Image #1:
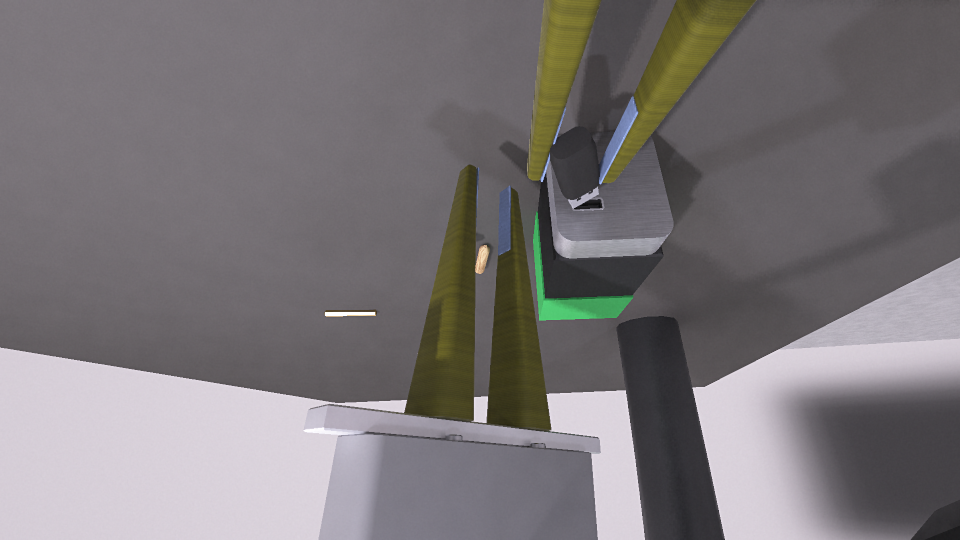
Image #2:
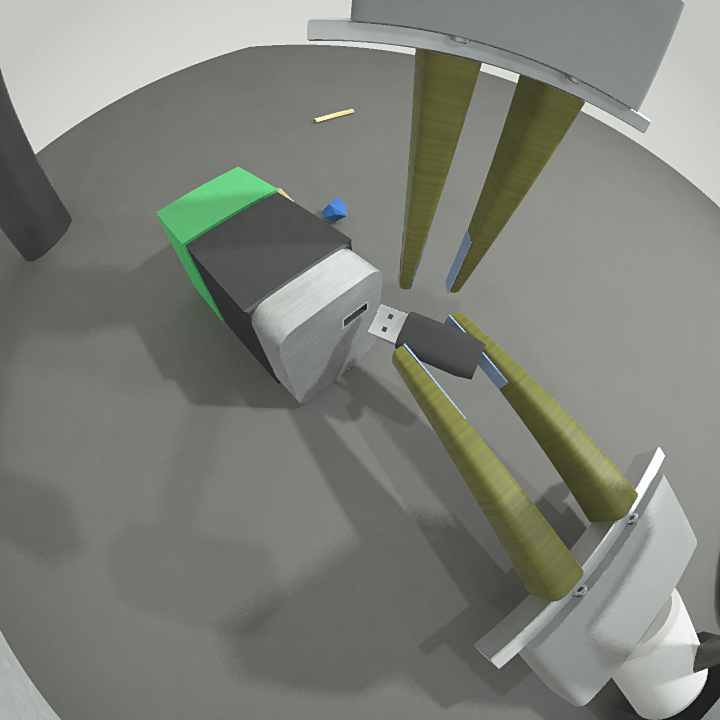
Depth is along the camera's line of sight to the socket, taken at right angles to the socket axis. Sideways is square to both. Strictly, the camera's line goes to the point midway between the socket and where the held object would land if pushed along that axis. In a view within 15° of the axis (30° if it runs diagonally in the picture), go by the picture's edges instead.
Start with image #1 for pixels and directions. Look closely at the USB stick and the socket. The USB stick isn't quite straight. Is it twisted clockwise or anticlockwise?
anticlockwise
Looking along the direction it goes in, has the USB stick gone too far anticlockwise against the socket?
Yes
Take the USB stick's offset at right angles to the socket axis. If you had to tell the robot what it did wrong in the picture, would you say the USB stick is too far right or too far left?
I'd say it's too far left.
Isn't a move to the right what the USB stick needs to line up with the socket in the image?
Yes
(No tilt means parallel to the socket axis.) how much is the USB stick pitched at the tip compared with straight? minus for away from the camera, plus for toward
-12.6°
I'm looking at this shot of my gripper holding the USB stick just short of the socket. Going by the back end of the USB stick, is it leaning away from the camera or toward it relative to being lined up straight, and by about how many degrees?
Toward the camera, 12.6°
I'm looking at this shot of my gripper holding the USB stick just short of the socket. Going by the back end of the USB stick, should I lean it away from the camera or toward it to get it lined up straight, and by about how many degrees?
Away from the camera, 12.6°
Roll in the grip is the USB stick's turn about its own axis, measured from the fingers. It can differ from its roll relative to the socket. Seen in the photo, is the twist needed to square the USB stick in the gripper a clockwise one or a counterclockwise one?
It's a clockwise twist.
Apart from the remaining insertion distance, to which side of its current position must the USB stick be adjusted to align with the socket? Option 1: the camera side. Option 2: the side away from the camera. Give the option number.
2
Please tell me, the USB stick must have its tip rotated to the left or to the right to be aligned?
To the left.
